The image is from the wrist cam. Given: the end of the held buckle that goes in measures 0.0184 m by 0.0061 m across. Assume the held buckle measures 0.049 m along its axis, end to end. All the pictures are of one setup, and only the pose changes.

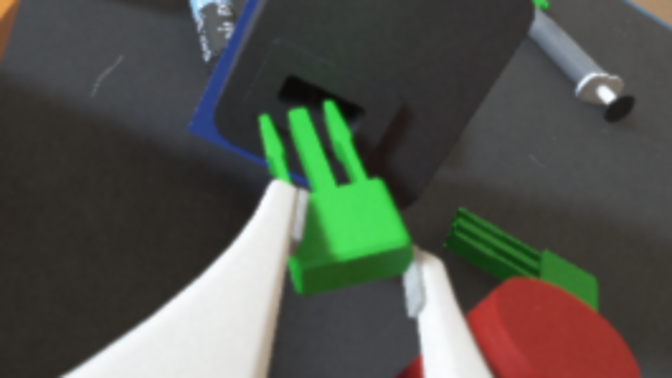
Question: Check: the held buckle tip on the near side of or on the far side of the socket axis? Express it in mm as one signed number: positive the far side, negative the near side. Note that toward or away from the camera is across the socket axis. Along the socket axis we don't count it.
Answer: 2
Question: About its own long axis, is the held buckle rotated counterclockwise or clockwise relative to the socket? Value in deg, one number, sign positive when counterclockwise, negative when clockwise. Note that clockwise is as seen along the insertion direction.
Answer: 31.7
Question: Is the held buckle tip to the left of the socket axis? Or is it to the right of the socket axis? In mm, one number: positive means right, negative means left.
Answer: -5
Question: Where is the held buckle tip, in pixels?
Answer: (297, 119)
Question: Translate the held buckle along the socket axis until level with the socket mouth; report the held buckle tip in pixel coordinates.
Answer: (299, 109)
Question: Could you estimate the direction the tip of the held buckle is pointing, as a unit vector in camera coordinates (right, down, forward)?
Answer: [-0.21, -0.60, 0.77]

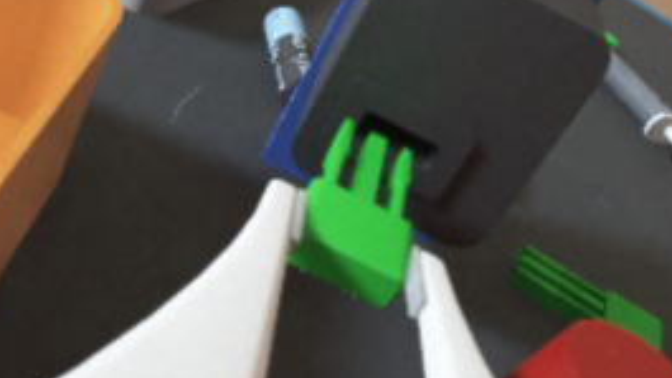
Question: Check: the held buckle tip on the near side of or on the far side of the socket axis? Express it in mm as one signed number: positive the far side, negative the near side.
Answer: -2
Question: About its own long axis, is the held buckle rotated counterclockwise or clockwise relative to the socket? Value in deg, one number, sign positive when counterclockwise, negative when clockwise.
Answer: 0.0
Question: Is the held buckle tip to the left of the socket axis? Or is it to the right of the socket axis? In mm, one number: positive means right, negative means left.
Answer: -5
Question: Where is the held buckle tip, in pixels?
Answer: (373, 145)
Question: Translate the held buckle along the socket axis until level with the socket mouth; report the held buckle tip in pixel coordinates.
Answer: (376, 131)
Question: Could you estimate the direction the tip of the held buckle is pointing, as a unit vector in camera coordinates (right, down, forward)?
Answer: [0.19, -0.48, 0.86]

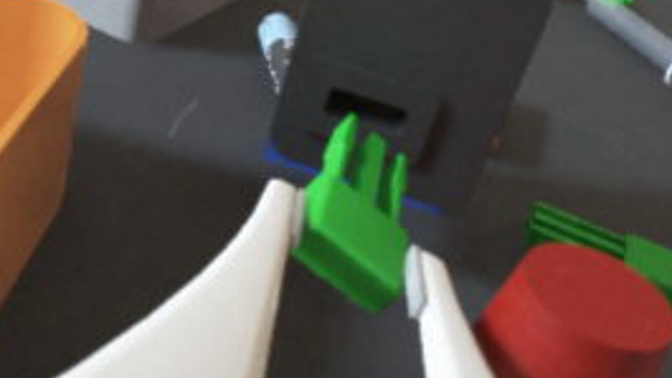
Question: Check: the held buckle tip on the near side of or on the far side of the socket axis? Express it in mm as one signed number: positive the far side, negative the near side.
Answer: 0
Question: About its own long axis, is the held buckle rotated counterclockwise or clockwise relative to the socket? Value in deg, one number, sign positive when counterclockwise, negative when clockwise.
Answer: -23.9
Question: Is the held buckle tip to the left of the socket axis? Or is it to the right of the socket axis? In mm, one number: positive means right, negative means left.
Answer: 3
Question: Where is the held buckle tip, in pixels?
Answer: (371, 145)
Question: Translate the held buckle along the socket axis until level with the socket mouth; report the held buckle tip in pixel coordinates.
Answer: (377, 115)
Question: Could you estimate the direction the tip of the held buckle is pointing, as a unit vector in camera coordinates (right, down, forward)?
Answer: [0.17, -0.48, 0.86]

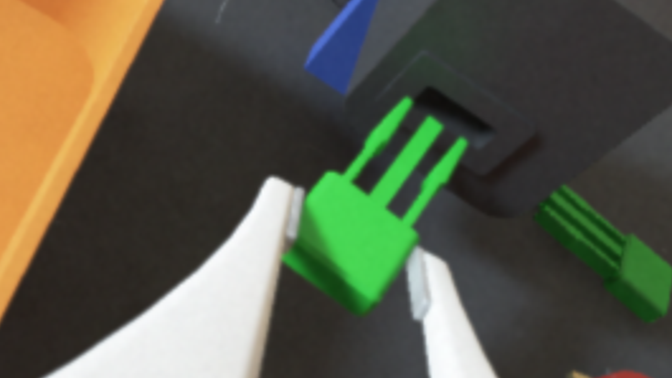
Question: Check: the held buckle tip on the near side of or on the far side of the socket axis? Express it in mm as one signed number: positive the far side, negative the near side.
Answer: -2
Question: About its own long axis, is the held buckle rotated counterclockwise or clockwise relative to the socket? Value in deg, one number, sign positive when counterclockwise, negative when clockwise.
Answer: 8.7
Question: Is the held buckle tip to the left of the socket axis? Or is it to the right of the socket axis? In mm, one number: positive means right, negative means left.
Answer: -5
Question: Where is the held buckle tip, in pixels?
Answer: (430, 128)
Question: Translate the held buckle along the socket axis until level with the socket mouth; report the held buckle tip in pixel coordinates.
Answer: (435, 107)
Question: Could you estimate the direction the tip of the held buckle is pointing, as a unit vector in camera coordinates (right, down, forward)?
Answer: [0.51, -0.58, 0.64]

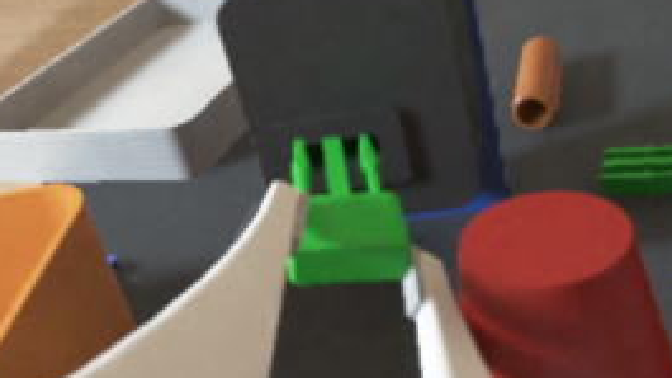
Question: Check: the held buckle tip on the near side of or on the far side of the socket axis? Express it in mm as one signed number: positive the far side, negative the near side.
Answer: -7
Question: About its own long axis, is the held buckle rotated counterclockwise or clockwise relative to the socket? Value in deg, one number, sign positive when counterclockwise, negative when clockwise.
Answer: -11.9
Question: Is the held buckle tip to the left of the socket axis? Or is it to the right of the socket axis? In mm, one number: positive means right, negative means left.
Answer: -2
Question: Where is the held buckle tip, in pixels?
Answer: (331, 149)
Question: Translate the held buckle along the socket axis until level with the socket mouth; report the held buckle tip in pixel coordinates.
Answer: (338, 127)
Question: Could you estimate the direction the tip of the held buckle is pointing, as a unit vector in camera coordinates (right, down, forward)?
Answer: [-0.03, -0.43, 0.90]

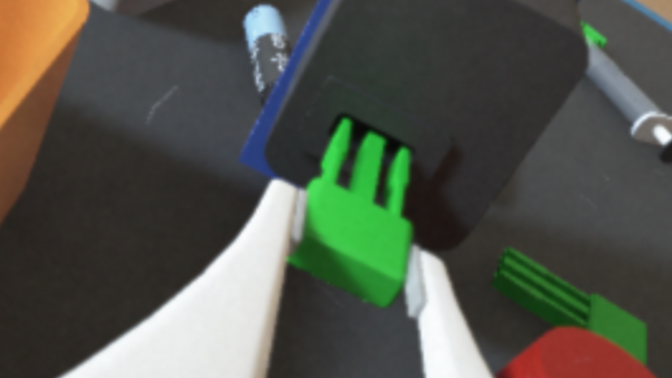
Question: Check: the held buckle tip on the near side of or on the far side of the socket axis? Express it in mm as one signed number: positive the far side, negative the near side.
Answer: 0
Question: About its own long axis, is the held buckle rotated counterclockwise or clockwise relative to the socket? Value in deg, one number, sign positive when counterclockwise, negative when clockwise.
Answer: 0.0
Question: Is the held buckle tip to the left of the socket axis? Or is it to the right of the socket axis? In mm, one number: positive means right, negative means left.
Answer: 0
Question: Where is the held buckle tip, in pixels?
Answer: (371, 145)
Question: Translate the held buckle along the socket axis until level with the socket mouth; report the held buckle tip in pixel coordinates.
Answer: (371, 142)
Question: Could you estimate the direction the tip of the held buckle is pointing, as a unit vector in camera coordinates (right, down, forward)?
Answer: [0.17, -0.48, 0.86]
